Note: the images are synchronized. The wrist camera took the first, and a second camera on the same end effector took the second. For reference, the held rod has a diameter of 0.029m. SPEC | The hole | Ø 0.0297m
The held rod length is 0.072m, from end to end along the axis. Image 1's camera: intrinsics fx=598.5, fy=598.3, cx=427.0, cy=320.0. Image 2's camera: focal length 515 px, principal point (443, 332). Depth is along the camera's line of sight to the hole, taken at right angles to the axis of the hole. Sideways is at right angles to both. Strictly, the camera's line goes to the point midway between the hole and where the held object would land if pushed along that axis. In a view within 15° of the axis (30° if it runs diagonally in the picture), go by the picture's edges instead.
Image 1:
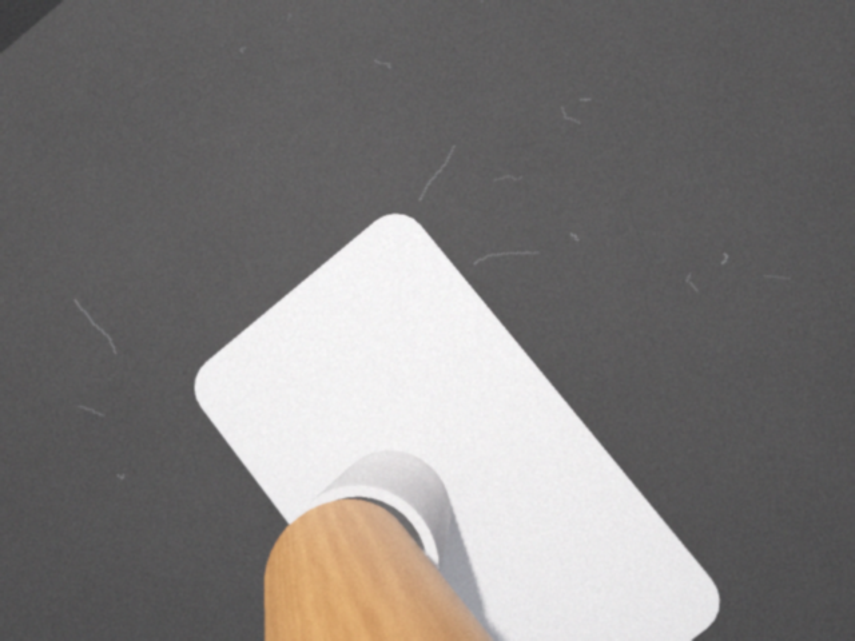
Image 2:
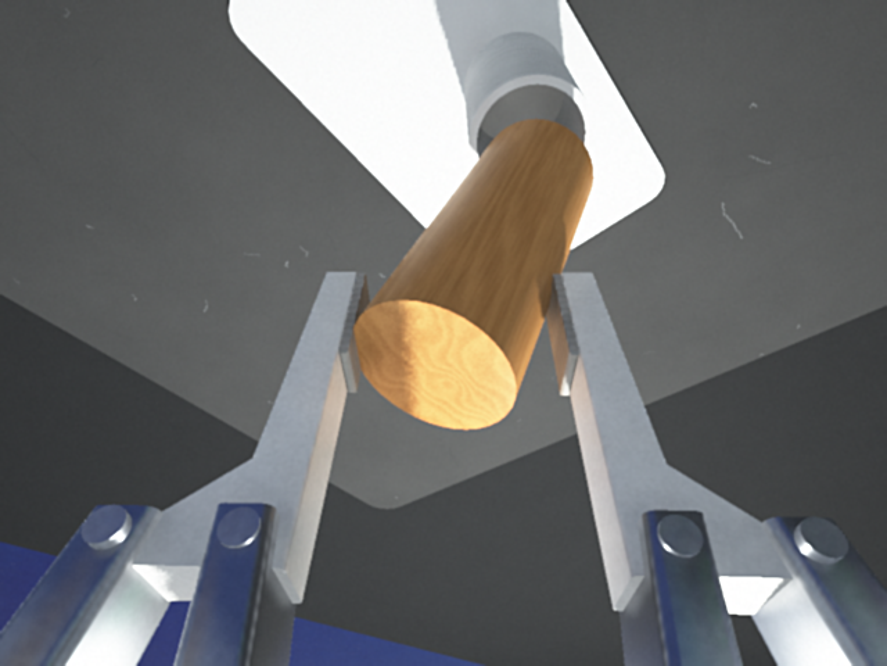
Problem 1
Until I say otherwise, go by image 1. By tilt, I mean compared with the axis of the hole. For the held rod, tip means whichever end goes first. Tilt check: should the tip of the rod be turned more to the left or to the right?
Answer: right
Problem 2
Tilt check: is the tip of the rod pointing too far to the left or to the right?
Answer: left
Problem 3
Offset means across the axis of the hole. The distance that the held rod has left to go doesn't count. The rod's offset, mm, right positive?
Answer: -1.8 mm
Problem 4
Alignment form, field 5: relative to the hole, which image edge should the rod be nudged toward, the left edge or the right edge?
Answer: Right edge
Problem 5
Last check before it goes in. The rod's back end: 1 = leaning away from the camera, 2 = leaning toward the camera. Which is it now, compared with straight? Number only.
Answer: 2
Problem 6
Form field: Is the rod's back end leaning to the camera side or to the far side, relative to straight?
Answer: The back end leans 12° to the camera side.
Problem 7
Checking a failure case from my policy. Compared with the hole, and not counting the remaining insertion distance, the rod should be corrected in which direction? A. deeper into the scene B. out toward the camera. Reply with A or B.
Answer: A
